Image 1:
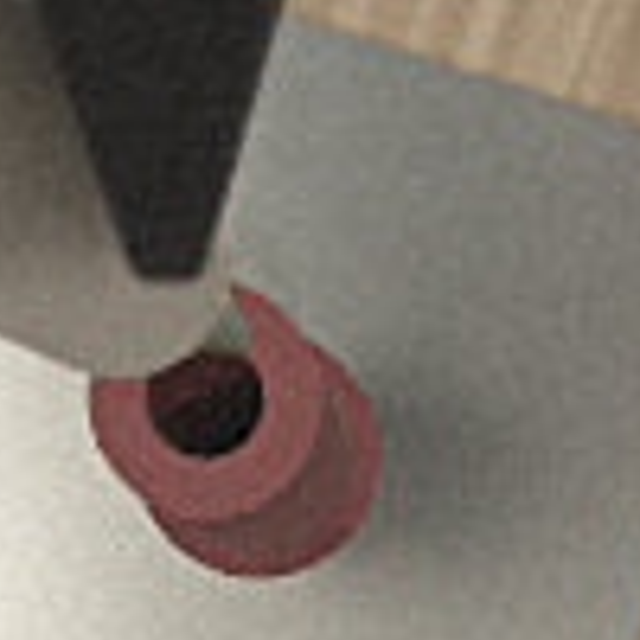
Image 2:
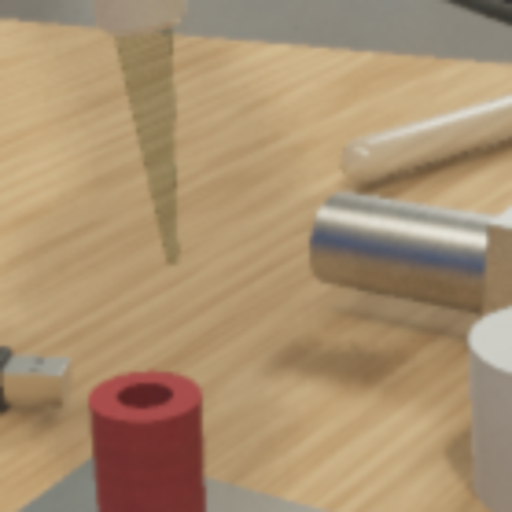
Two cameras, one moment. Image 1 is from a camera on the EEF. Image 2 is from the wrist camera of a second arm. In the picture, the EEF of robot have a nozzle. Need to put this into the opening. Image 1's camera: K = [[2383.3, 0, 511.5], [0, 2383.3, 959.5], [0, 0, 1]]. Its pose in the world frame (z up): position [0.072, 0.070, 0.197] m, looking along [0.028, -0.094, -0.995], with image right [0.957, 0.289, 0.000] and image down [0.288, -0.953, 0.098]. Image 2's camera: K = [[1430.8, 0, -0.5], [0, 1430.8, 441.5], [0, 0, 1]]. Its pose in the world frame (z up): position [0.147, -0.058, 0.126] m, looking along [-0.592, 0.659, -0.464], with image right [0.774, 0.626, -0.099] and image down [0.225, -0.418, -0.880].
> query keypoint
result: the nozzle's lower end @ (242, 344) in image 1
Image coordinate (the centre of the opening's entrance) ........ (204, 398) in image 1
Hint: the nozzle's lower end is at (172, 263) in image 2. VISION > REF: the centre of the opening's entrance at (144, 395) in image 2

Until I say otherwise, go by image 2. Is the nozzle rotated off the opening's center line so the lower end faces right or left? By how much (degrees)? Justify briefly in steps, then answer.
Lower end at (172, 263)
30 mm back along its center line: (143, 29)
If it were straight, that would be at (161, 26)
The difference has a component of 18.9 px left
At about 8.5 px/mm, that's 18.9 / 8.5 = 2.2 mm
Its top leans asin(2.2 / 30) = 4° that way, so its lower end points right
So: right, 4 deg
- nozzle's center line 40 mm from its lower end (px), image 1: (63, 218)
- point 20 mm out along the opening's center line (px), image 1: (159, 350)
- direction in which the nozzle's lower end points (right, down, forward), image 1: [0.07, -0.13, 0.99]
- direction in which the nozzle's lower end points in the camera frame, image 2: [0.17, 0.87, 0.46]
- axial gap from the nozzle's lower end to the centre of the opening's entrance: 19.0 mm
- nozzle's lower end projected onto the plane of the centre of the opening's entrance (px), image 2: (178, 396)
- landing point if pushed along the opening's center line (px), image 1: (275, 391)
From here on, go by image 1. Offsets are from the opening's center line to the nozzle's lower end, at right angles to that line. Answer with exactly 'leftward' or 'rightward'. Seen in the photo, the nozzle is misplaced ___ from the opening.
rightward
